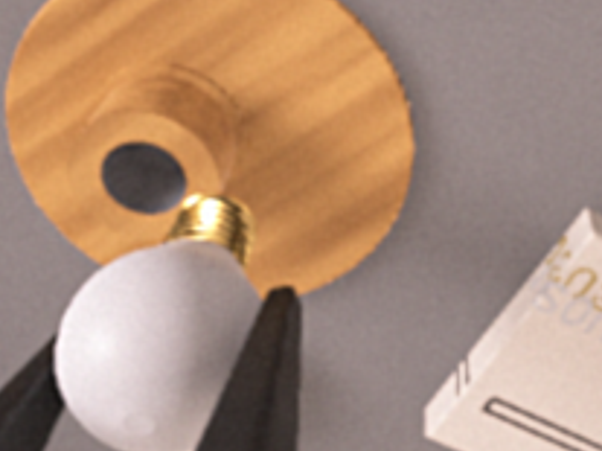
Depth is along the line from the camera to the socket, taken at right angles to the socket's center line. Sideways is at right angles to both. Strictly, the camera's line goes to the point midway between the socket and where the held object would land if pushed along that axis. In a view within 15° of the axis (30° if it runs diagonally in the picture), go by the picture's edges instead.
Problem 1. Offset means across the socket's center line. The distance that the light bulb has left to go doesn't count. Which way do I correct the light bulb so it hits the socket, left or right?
left
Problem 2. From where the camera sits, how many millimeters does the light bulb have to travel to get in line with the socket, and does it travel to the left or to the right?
14.4 mm, to the left
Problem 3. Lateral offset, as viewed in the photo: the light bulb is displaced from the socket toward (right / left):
Right
